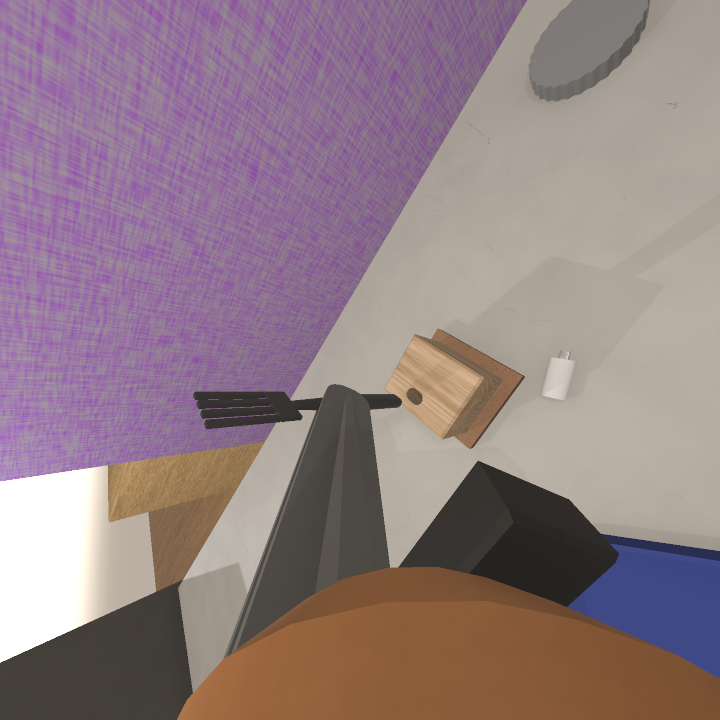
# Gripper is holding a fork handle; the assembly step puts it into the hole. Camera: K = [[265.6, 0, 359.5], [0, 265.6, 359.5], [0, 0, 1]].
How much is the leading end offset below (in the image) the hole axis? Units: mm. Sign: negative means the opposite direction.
2.5
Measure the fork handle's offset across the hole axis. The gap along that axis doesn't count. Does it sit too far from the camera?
Yes.
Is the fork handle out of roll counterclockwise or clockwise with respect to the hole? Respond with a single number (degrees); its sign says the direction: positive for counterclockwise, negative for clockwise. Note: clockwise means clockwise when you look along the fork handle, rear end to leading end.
0
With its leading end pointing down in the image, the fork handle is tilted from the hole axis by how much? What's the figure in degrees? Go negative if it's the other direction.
0
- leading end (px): [398, 400]
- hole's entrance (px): [414, 396]
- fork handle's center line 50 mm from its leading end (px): [348, 402]
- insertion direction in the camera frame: [0.66, 0.09, 0.74]
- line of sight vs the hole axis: 30°
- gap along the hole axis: 3.6 mm
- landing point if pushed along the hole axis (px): [401, 400]
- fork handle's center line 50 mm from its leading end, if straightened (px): [348, 402]
